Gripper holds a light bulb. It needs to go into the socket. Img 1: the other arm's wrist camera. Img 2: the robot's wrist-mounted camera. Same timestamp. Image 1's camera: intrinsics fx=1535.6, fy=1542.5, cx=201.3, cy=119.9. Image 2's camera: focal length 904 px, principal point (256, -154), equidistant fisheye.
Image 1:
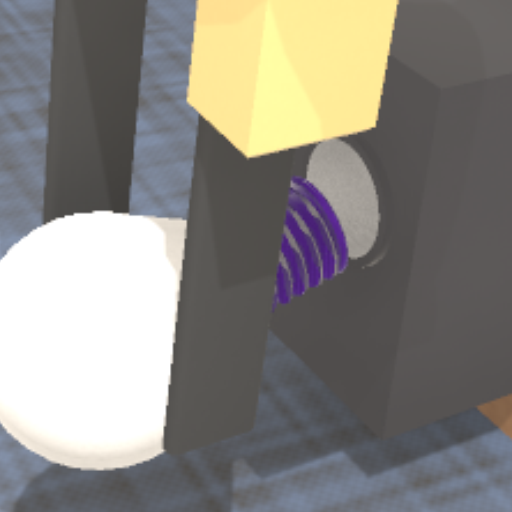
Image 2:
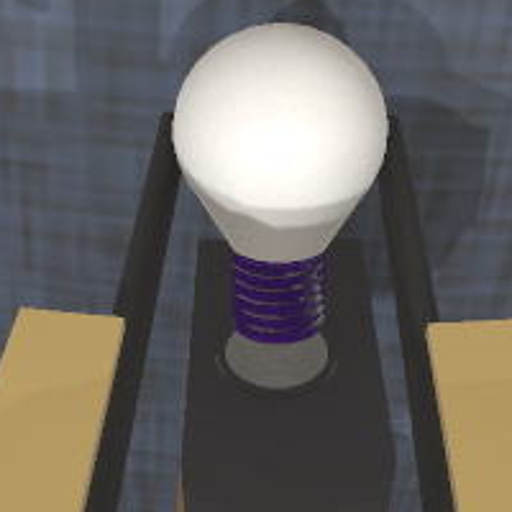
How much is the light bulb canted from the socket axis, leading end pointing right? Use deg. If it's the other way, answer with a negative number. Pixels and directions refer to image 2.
1

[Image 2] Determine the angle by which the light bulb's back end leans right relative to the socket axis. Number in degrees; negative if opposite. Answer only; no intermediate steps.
-1

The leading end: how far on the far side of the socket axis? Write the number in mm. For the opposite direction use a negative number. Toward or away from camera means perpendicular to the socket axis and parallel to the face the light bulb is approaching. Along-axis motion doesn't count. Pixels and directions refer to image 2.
3.6

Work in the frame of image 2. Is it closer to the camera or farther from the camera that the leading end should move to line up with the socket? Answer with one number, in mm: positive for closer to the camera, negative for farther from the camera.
3.6

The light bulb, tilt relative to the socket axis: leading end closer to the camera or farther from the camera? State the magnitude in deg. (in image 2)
Closer, 15°

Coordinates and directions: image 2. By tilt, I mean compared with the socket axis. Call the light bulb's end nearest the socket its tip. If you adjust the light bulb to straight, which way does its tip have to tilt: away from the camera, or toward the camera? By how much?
Away from the camera, 15 degrees
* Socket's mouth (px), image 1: (341, 198)
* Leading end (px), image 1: (318, 223)
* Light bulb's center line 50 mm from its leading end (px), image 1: (29, 376)
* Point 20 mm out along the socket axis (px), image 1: (231, 227)
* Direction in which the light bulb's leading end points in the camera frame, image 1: [0.85, -0.41, 0.34]
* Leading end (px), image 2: (277, 324)
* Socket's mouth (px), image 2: (276, 351)
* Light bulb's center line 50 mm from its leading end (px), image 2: (281, 64)
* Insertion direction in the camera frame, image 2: [-0.01, 0.97, 0.24]
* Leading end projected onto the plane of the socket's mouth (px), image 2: (277, 338)
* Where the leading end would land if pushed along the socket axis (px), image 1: (338, 218)
